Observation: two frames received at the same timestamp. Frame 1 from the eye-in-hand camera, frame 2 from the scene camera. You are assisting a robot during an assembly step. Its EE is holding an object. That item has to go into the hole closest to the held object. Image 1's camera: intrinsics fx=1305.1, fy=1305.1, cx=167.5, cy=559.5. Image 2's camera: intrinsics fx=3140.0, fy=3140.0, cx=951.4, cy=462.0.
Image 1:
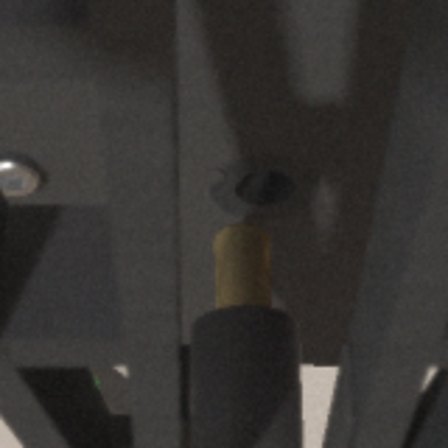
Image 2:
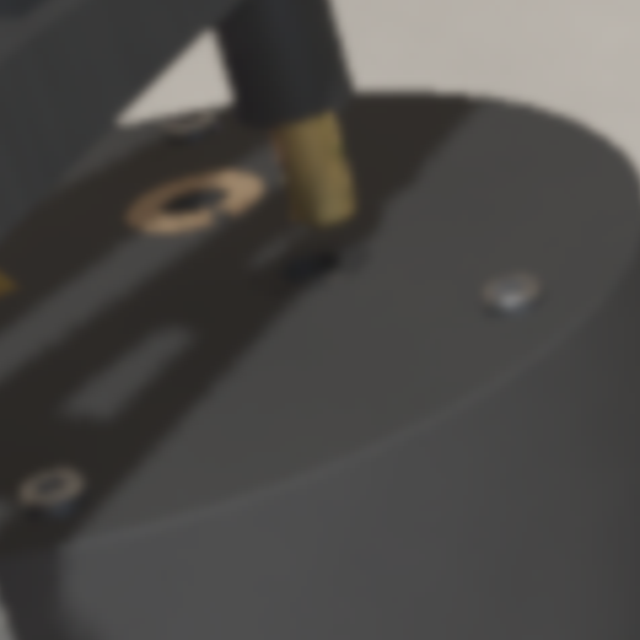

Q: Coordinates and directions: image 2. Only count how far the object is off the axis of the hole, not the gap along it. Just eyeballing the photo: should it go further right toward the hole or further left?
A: It should go further left.
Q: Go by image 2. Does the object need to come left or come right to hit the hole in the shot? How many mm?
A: Left, 2.6 mm
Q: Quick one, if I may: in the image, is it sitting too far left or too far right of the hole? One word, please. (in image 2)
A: right
